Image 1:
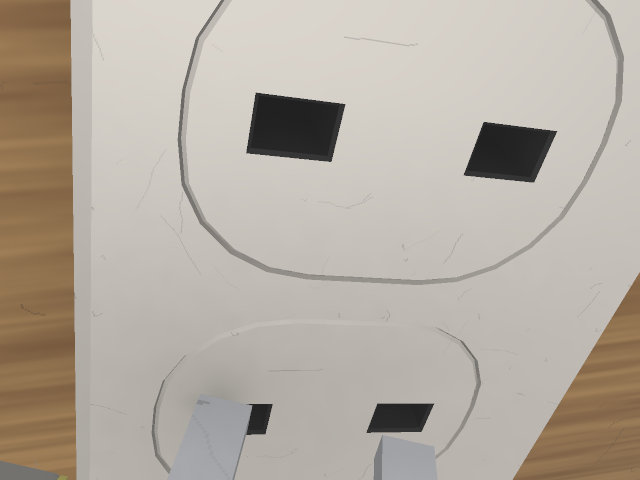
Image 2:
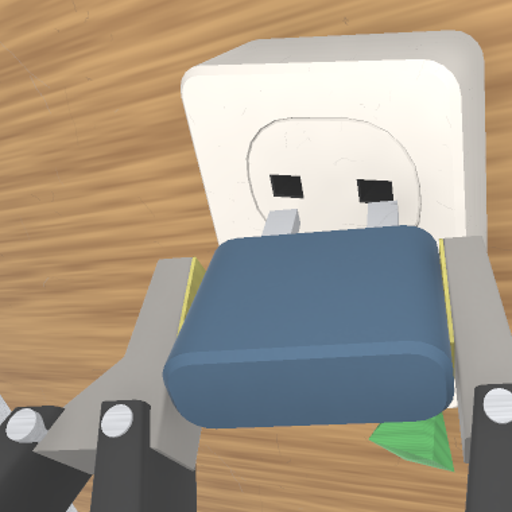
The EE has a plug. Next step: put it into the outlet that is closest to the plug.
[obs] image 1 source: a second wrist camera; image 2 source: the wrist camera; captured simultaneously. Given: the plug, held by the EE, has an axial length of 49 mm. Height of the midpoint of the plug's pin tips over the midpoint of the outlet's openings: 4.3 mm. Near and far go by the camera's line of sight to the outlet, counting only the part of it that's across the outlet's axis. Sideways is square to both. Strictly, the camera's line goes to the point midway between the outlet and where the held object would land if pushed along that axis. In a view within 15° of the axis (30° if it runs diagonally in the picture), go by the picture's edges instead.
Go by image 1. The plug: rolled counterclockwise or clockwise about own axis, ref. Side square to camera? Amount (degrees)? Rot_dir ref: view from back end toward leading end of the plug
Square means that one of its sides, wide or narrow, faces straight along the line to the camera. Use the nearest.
Clockwise, 5.7°
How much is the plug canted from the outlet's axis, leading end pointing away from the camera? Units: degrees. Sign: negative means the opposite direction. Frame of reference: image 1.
10.4
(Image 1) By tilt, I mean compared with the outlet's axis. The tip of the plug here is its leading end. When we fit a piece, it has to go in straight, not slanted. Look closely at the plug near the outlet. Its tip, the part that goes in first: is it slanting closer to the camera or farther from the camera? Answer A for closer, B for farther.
B
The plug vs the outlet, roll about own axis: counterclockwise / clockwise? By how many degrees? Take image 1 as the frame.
0.0°
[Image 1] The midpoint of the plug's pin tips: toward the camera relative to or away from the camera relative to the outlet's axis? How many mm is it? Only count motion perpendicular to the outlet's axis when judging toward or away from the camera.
Toward, 4.0 mm
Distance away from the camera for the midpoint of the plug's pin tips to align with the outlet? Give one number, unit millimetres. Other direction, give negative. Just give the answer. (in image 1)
4.0
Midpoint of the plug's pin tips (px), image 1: (314, 429)
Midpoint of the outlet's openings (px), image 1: (321, 418)
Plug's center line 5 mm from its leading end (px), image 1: (310, 461)
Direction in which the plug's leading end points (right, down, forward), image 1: [0.10, -0.46, 0.88]
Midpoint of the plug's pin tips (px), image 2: (334, 212)
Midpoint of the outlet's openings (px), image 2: (329, 189)
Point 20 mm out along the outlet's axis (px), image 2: (290, 233)
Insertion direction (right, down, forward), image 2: [0.36, -0.44, 0.82]
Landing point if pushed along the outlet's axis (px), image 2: (341, 203)
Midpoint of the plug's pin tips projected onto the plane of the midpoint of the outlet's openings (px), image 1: (308, 401)
